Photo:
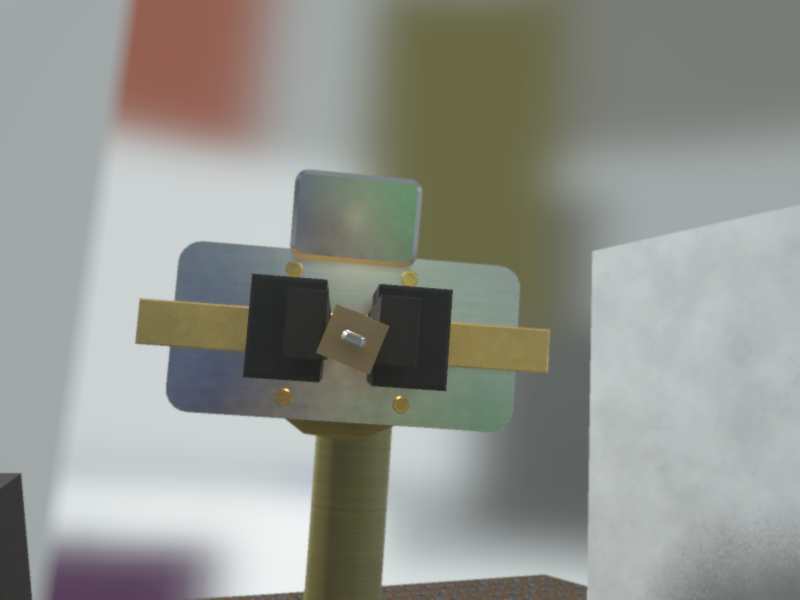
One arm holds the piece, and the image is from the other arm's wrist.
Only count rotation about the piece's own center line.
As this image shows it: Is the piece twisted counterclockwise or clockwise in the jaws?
Clockwise

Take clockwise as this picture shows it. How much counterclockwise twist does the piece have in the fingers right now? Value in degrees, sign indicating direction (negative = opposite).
-18

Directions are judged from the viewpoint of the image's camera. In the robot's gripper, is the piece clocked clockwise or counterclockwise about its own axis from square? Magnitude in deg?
Clockwise, 18 degrees

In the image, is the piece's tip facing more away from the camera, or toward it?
Toward
